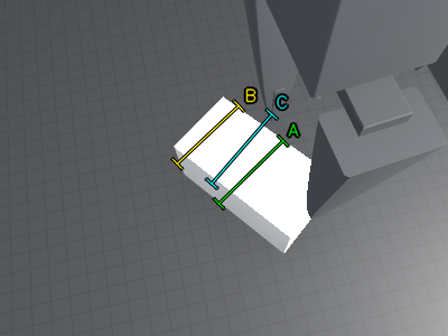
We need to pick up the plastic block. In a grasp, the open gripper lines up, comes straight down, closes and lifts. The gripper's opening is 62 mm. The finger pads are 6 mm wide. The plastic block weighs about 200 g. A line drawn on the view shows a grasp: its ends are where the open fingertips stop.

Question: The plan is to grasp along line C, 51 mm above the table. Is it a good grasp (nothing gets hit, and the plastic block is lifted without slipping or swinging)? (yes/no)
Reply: no
